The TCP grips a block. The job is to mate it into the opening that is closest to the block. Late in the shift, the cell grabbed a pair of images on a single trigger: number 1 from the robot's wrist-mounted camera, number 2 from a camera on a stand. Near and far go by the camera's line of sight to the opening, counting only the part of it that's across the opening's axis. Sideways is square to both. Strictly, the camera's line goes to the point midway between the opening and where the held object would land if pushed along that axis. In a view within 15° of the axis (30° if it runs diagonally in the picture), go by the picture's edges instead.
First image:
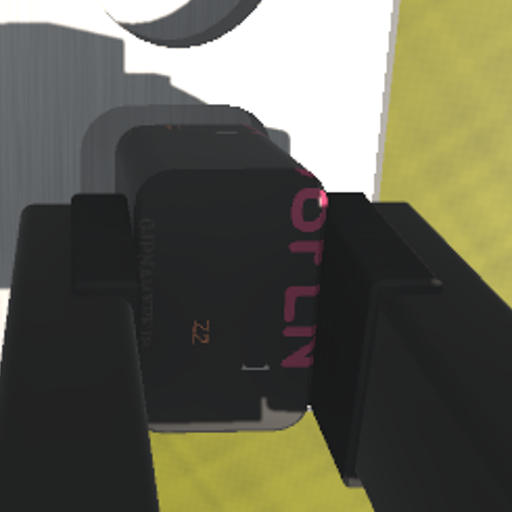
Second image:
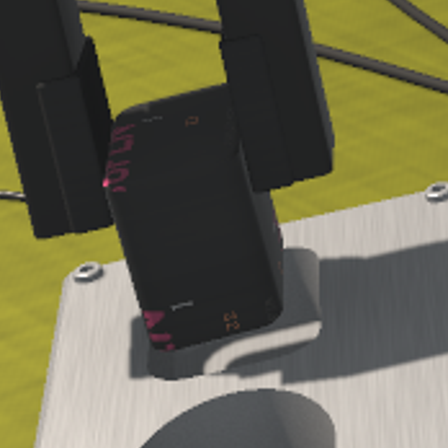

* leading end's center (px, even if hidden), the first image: (187, 234)
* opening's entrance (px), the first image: (173, 234)
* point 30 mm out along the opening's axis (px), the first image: (198, 301)
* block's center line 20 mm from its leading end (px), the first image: (209, 277)
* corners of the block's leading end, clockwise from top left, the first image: (120, 129), (262, 127), (249, 331), (117, 334)
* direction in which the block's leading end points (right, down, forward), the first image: [-0.03, -0.31, 0.95]
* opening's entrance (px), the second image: (235, 311)
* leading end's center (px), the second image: (219, 294)
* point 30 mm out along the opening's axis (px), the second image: (197, 157)
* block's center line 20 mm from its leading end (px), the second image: (190, 192)
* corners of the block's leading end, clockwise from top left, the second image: (163, 267), (280, 237), (280, 323), (154, 355)
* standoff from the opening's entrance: 4.4 mm
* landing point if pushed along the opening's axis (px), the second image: (225, 316)
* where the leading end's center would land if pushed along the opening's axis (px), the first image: (184, 226)
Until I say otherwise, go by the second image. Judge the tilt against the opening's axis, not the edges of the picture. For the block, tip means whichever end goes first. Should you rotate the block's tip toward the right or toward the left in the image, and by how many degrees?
Toward the left, 2°
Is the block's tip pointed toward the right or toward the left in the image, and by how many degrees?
Toward the right, 2°
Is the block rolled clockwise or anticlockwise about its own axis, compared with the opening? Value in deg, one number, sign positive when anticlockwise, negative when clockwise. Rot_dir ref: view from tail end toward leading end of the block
0
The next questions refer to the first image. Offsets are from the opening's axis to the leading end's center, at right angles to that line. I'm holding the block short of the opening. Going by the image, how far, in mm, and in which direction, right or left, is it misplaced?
2.1 mm, right
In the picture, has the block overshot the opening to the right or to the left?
It has overshot to the right.
